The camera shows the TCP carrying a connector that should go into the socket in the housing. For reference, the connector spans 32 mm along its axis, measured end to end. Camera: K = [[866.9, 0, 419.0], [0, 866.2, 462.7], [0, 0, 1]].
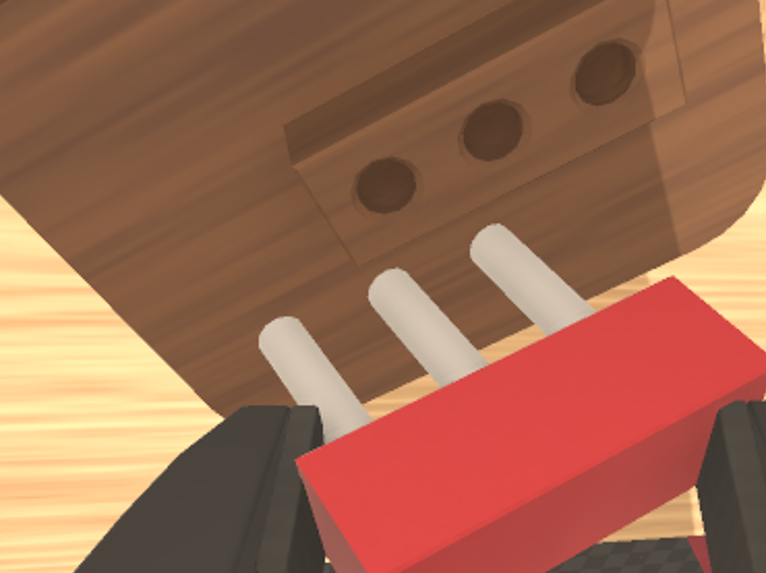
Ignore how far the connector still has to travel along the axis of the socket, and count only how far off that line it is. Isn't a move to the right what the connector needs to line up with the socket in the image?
Yes
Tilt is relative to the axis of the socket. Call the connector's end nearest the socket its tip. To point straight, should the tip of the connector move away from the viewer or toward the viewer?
away
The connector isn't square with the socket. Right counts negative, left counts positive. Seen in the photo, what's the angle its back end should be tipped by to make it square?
17°
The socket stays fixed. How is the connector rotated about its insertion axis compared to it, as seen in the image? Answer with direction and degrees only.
clockwise 19 degrees
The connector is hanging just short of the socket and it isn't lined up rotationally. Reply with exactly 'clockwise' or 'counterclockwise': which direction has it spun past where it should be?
clockwise
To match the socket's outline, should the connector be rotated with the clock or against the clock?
against
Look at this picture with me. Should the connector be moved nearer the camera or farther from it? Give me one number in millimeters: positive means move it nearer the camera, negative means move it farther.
+5 mm
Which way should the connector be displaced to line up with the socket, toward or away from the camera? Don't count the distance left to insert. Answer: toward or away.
toward
